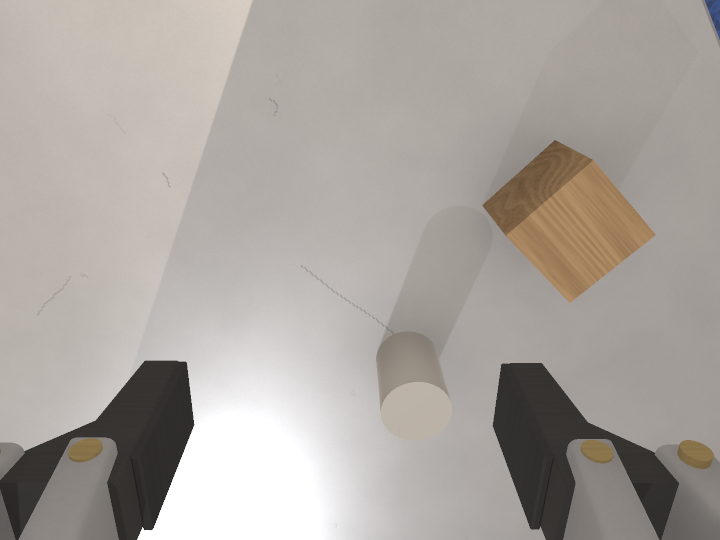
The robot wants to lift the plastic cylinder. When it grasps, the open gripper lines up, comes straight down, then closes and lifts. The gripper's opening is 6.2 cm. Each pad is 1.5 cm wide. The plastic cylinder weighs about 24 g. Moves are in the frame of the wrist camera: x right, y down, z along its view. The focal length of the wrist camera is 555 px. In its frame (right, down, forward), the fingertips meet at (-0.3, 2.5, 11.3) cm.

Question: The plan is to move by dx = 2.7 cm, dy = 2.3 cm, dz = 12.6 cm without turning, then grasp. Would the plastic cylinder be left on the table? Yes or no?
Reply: No
